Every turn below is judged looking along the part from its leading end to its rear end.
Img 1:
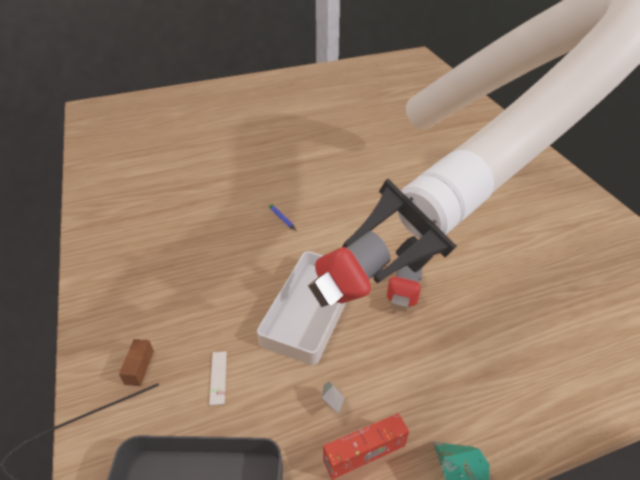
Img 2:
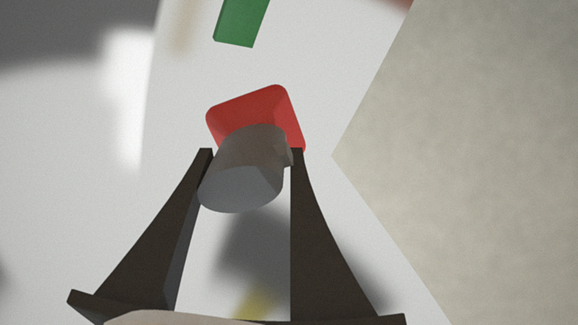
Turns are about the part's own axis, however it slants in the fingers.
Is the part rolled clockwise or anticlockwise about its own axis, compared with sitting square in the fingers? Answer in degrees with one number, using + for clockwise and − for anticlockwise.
19.1
